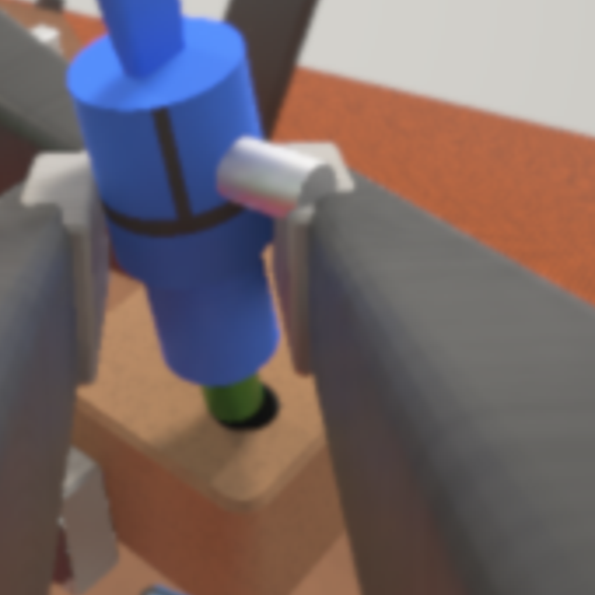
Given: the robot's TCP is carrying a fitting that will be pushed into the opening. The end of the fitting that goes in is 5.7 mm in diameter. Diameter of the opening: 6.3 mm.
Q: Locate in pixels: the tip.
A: (233, 398)
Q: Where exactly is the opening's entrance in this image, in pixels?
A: (244, 404)
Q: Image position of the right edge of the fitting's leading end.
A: (263, 394)
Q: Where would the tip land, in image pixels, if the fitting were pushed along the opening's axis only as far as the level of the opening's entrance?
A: (234, 412)
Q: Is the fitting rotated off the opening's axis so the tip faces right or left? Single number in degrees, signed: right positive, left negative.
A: 9
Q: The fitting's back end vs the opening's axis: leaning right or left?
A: left
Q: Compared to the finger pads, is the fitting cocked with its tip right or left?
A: right
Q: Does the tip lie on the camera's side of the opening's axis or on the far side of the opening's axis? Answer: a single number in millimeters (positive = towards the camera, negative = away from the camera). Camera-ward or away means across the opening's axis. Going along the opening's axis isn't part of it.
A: 0.9
